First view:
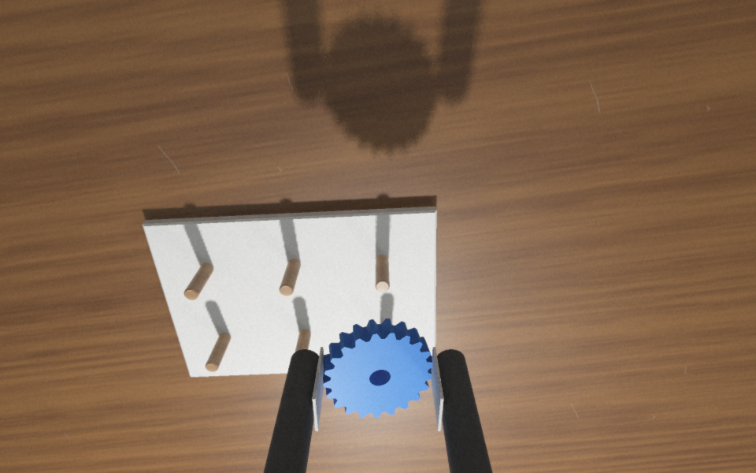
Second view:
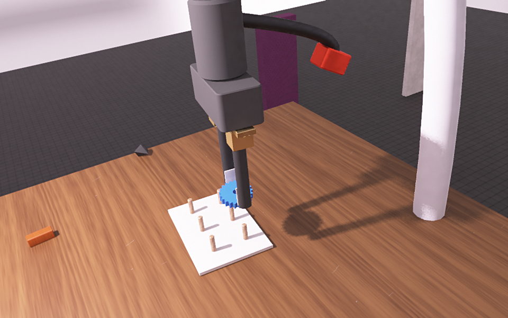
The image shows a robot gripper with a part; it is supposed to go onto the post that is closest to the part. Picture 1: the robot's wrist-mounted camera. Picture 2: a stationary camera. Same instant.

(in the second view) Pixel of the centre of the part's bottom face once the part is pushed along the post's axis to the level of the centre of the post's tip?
(239, 224)
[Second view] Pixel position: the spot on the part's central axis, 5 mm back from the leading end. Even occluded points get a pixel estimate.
(236, 193)
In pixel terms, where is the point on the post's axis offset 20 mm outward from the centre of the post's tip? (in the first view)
(382, 313)
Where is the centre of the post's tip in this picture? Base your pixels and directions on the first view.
(382, 286)
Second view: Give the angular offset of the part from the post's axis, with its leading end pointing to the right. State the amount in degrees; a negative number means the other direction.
-2
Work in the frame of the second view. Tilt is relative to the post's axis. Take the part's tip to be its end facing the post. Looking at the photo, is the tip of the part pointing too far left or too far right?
It's pointing too far left.
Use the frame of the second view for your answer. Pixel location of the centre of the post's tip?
(244, 224)
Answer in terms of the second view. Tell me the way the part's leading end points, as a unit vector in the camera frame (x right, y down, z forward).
[0.03, 0.76, 0.65]
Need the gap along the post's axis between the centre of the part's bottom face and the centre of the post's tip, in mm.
43.0 mm
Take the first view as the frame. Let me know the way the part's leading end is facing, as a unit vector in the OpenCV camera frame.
[-0.17, -0.46, 0.87]
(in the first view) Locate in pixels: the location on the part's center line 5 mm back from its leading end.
(378, 371)
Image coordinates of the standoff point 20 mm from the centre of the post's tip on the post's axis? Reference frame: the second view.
(242, 211)
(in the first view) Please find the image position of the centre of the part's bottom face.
(376, 362)
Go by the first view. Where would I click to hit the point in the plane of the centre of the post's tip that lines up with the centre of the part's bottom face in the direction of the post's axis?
(376, 295)
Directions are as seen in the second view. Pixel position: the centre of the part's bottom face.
(236, 196)
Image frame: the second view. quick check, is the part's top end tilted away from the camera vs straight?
no
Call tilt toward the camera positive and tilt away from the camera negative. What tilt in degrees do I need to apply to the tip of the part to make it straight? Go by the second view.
+9°
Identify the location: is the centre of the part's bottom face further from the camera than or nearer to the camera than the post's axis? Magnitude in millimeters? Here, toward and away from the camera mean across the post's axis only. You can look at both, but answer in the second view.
Further, 1.2 mm
